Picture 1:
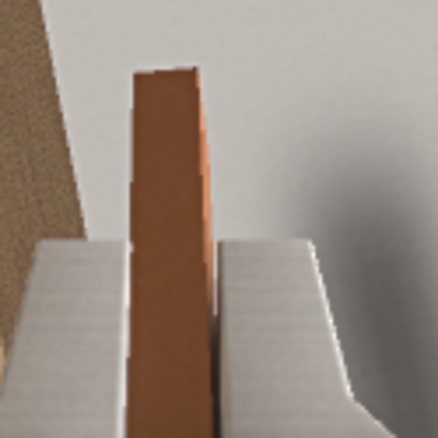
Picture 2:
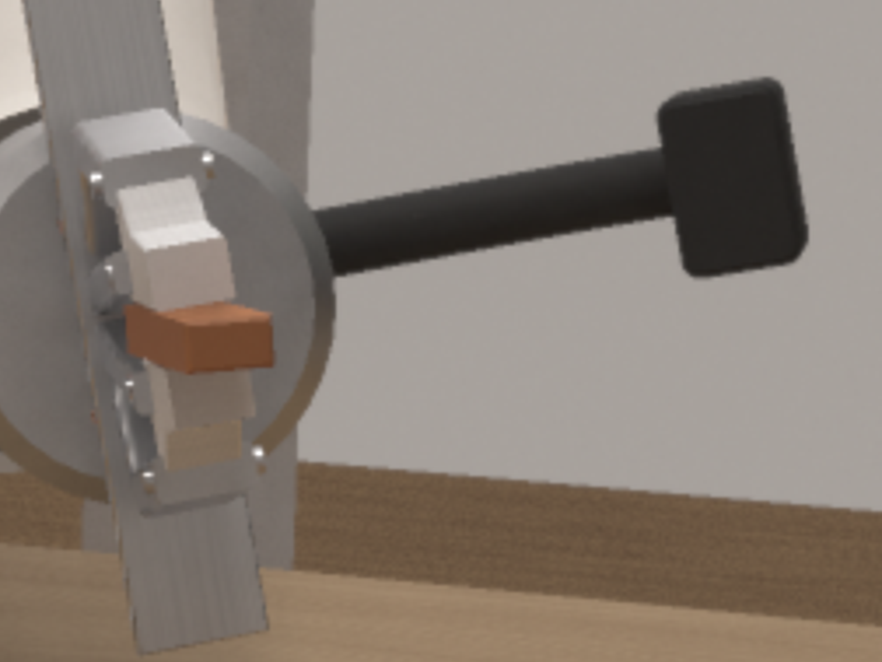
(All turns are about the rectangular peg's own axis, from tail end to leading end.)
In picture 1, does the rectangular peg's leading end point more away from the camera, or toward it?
Away

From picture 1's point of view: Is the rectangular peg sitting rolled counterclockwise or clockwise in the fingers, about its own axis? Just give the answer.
Counterclockwise

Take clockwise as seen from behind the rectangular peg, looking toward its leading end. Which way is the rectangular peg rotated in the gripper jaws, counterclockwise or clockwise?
Counterclockwise
